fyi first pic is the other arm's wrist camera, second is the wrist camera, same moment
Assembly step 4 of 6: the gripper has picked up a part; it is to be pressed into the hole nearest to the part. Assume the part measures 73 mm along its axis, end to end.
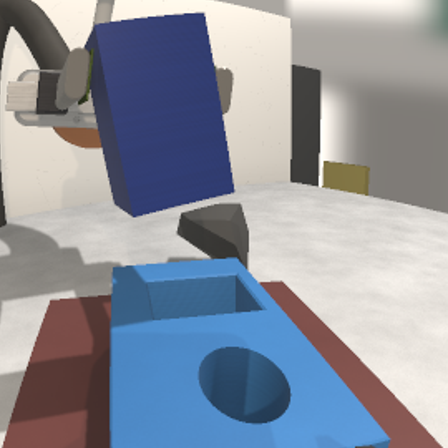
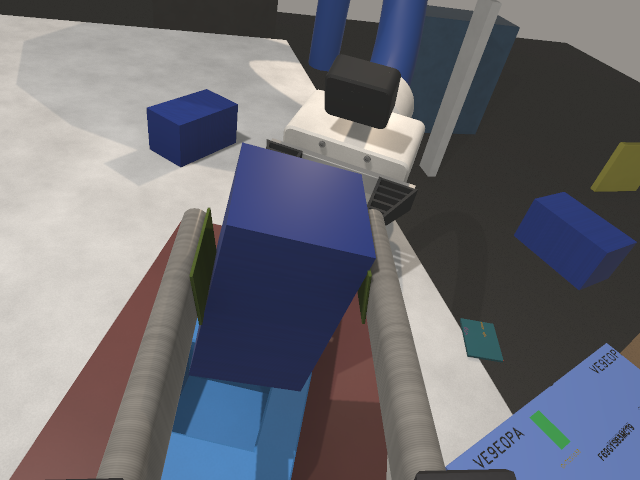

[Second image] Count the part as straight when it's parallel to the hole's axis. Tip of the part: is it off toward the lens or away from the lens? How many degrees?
Away from the lens, 2.0°
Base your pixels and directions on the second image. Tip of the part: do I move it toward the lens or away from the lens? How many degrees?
Toward the lens, 2.0°
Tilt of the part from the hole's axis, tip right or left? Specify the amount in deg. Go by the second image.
8.6° left
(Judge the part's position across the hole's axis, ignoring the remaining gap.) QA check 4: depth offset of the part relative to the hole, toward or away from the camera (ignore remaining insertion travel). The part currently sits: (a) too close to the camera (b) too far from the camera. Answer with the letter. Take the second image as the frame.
a
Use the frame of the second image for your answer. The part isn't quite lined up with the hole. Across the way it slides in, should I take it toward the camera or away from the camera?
away
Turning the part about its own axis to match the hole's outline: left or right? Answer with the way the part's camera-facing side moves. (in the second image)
left
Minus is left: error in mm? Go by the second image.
12.0 mm
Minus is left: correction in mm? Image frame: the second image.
-12.0 mm
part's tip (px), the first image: (169, 198)
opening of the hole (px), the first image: (200, 293)
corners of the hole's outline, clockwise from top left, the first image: (147, 280), (236, 273), (264, 309), (154, 319)
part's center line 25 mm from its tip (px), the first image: (158, 140)
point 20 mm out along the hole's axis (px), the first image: (199, 251)
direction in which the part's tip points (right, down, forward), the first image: [0.17, 0.90, 0.41]
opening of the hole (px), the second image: (218, 390)
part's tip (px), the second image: (250, 336)
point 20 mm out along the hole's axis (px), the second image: (219, 364)
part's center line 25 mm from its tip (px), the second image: (265, 297)
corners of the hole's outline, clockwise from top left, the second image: (188, 339), (277, 360), (253, 449), (147, 424)
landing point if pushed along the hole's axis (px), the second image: (244, 397)
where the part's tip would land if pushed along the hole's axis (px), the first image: (173, 295)
